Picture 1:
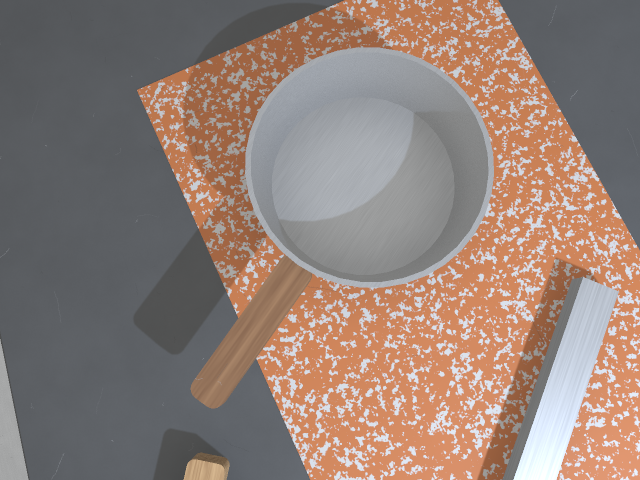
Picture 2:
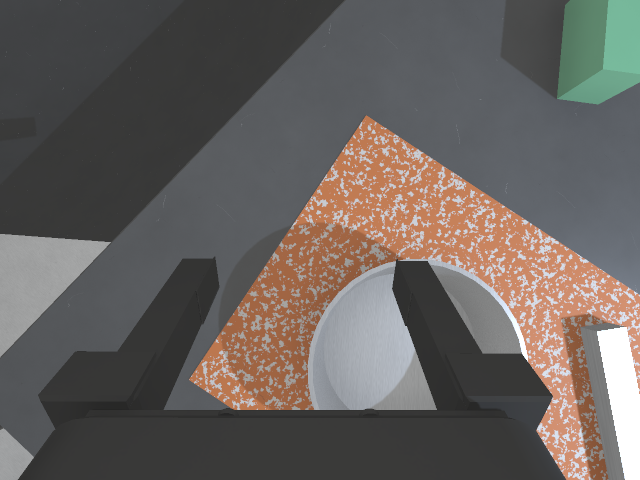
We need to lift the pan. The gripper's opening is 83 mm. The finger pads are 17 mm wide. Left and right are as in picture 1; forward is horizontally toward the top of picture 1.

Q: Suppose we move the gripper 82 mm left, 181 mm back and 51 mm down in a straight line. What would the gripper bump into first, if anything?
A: Nothing
